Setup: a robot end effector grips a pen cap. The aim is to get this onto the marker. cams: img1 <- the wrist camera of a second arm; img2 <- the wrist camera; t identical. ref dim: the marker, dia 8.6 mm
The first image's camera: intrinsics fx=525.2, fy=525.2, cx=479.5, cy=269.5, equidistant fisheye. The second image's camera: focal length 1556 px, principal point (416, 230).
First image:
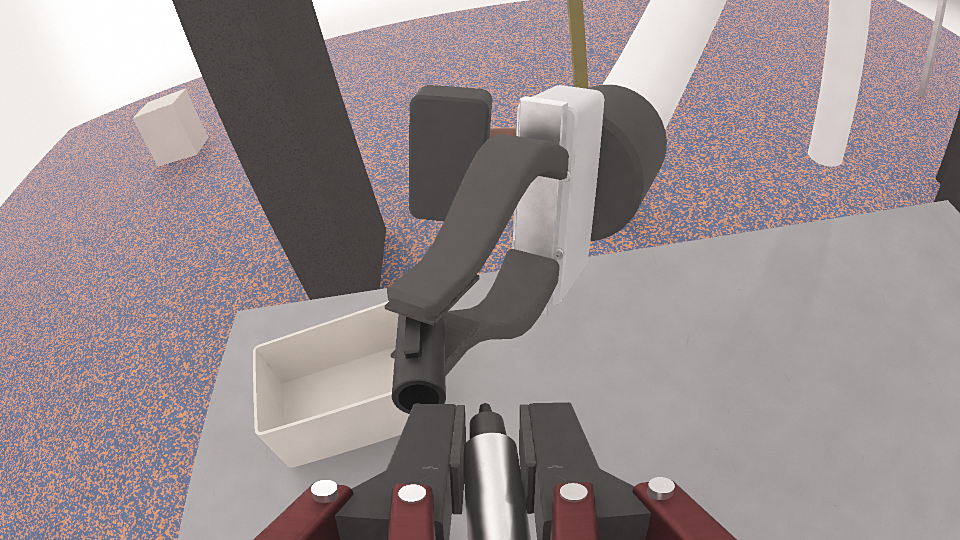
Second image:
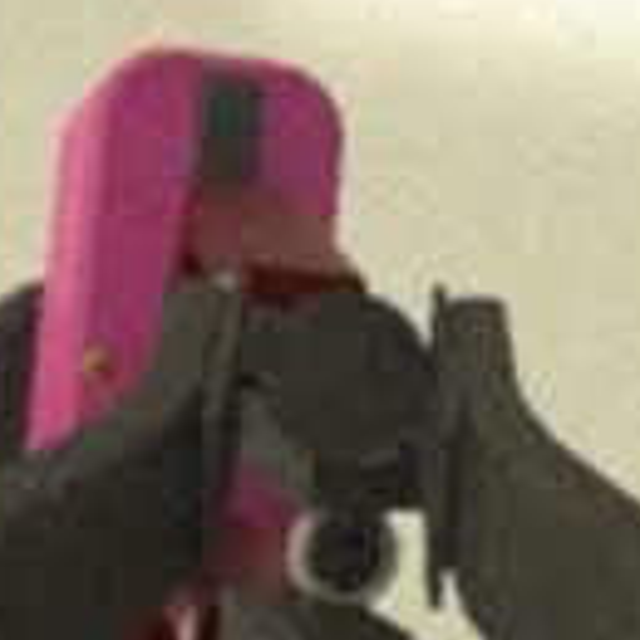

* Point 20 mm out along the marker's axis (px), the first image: (479, 352)
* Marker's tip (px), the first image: (484, 406)
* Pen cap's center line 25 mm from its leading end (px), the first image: (420, 331)
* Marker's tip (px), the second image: (347, 559)
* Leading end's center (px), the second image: (354, 400)
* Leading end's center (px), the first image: (418, 398)
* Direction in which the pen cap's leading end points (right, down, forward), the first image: [0.07, 0.55, -0.83]
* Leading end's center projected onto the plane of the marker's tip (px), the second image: (354, 402)
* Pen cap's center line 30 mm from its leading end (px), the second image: (347, 380)

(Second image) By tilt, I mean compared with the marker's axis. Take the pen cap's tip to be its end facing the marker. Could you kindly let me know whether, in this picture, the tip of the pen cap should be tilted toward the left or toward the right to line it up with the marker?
The tip should be tilted toward the left.

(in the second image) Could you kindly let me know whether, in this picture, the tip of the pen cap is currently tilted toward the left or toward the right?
The tip is tilted toward the right.

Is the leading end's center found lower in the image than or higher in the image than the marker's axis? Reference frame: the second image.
Higher

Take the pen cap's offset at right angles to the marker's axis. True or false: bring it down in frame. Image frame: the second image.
True
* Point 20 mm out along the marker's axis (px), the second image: (350, 570)
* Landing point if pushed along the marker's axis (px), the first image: (418, 408)
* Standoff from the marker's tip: 3.2 mm
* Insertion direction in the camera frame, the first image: [0.07, 0.52, -0.85]
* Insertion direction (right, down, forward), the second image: [-0.06, 0.16, 0.99]
